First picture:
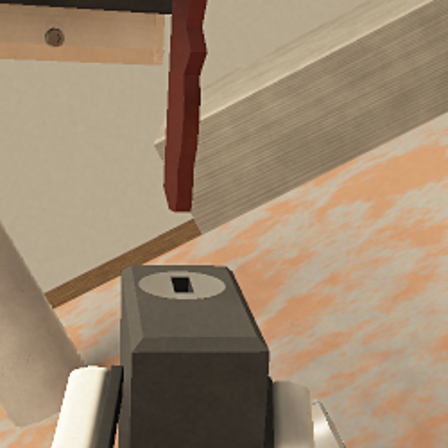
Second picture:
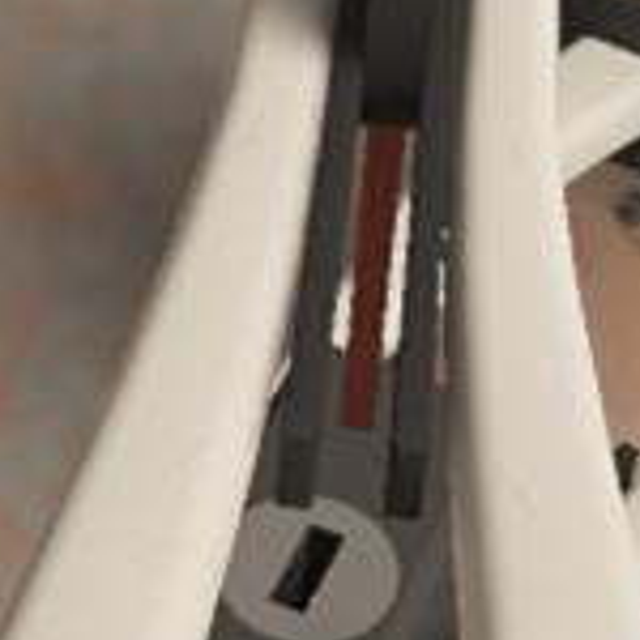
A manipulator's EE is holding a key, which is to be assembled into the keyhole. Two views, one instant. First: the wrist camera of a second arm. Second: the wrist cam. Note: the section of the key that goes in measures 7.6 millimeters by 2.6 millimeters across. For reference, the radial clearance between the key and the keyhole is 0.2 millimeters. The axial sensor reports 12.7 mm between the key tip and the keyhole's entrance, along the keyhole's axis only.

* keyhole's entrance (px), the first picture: (182, 285)
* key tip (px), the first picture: (180, 211)
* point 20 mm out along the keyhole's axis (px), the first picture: (186, 158)
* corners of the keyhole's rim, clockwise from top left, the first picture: (170, 277), (188, 277), (194, 293), (174, 293)
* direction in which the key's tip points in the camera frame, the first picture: [-0.06, 0.97, 0.24]
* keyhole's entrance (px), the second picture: (307, 568)
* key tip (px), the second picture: (357, 417)
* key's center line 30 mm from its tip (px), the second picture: (389, 100)
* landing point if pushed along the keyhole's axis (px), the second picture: (338, 541)
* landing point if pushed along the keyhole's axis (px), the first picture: (177, 291)

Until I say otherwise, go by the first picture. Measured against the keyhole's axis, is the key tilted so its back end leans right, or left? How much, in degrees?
right, 1 deg

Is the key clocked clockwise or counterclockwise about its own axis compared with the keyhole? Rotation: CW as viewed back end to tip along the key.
counterclockwise

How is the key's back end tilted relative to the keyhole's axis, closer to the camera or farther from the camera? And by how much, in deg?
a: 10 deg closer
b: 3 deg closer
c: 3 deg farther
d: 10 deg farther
c

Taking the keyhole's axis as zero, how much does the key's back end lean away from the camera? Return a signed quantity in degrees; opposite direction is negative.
3

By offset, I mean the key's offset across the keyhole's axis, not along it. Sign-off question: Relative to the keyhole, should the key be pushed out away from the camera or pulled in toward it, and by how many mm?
Out away from the camera, 3 mm
